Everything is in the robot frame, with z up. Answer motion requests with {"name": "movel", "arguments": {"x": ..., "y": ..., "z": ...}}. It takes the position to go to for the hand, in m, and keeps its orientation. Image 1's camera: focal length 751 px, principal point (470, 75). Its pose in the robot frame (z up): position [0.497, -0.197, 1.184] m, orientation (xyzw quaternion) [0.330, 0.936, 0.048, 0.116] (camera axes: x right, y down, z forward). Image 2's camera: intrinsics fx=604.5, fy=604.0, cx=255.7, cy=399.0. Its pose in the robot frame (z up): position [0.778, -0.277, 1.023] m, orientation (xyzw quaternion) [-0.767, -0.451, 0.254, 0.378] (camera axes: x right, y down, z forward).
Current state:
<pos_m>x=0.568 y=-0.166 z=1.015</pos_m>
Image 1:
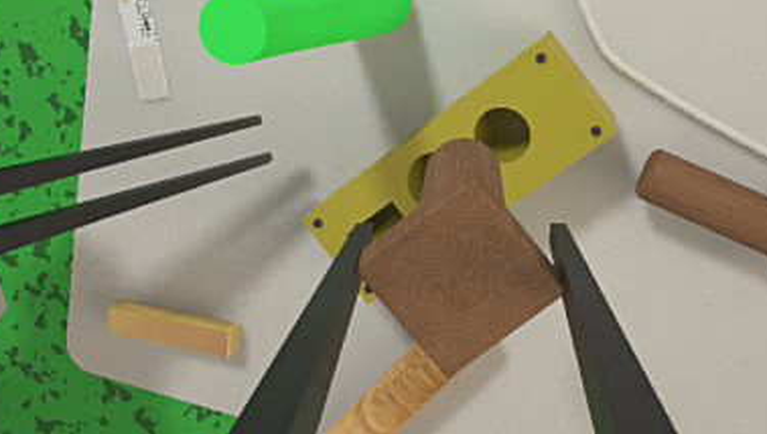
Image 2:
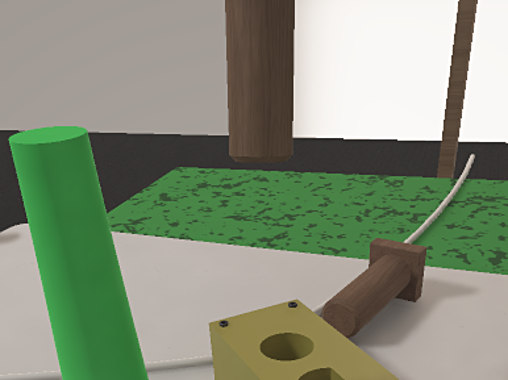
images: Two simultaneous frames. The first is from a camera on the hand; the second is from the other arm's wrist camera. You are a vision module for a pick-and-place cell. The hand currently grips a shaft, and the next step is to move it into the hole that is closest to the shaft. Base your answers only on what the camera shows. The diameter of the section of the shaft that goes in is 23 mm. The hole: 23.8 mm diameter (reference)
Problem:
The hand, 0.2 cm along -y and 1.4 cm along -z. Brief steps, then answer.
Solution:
Now at x=0.568 y=-0.166 z=1.015
Move by x=0.000 y=-0.002 z=-0.014
x: 0.568 + 0.000 = 0.568
y: -0.166 - 0.002 = -0.168
z: 1.015 - 0.014 = 1.001
Final answer: {"name": "movel", "arguments": {"x": 0.568, "y": -0.168, "z": 1.001}}
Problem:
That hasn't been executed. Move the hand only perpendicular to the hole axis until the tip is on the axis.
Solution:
{"name": "movel", "arguments": {"x": 0.573, "y": -0.160, "z": 1.015}}
